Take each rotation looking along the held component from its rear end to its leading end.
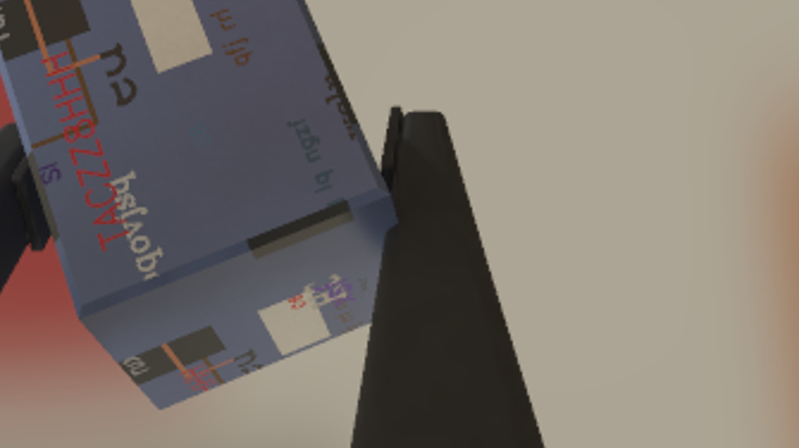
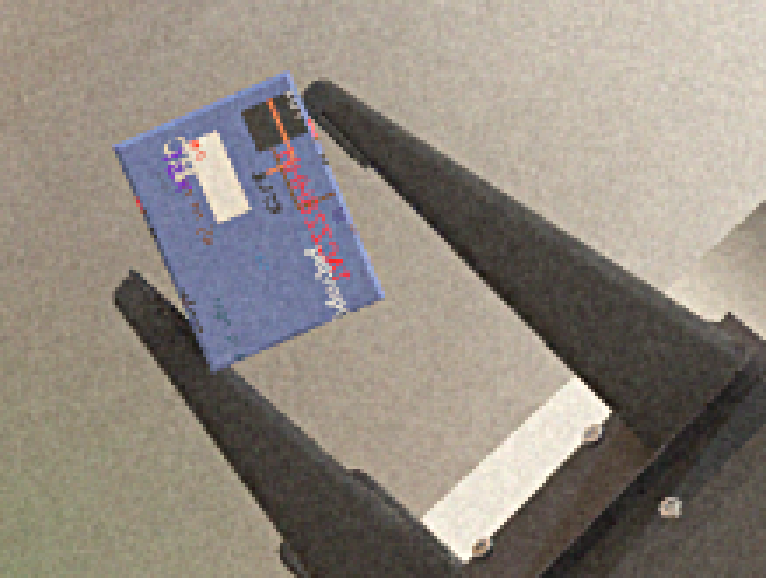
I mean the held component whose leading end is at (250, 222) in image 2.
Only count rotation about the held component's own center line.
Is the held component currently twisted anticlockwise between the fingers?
yes
